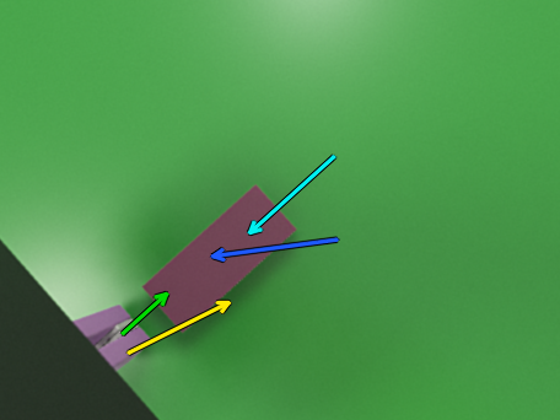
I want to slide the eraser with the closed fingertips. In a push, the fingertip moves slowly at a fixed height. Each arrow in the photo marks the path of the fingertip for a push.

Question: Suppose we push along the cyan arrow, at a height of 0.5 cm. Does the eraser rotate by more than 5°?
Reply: No
